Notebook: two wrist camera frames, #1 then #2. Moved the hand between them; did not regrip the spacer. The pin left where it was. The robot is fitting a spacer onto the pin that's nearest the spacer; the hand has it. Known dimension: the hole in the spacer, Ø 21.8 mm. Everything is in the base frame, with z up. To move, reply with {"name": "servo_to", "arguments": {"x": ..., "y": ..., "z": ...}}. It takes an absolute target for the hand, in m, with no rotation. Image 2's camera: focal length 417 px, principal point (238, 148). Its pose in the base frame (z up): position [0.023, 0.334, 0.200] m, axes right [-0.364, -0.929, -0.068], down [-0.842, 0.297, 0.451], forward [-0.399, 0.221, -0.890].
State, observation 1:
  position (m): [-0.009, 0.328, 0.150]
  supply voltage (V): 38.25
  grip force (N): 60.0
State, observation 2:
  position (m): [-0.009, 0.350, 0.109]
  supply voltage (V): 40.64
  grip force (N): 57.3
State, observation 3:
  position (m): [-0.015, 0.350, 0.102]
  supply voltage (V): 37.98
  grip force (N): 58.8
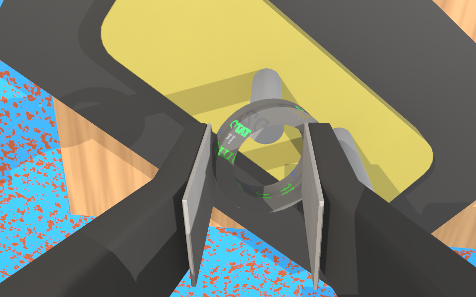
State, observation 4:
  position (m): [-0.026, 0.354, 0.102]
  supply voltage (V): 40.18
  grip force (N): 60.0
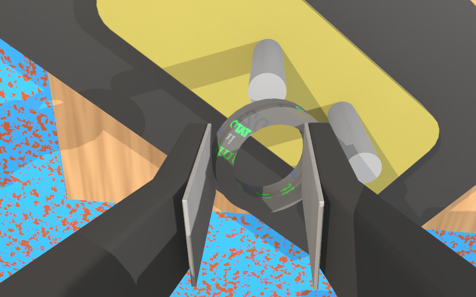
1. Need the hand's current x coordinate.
-0.026
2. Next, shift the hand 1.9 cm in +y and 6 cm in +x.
{"name": "servo_to", "arguments": {"x": 0.034, "y": 0.373, "z": 0.102}}
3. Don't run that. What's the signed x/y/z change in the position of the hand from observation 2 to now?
[-0.017, 0.004, -0.007]
